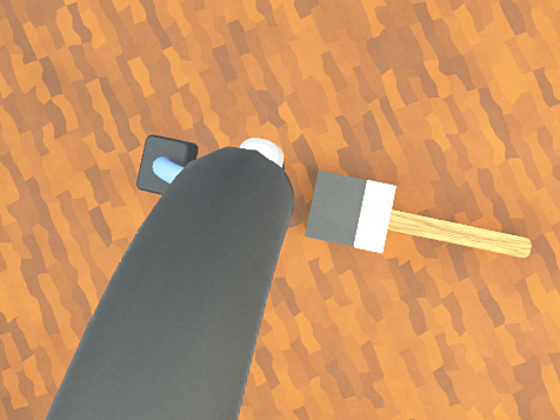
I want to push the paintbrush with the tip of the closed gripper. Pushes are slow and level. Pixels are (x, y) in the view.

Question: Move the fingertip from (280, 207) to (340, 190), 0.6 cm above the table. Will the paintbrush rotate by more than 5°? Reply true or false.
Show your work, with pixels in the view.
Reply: In the view, it goes mostly right.
The center of mass is at (390, 219).
The push's line passes above the center of mass.
Pushing right, above the center of mass, turns it clockwise.
Answer: true
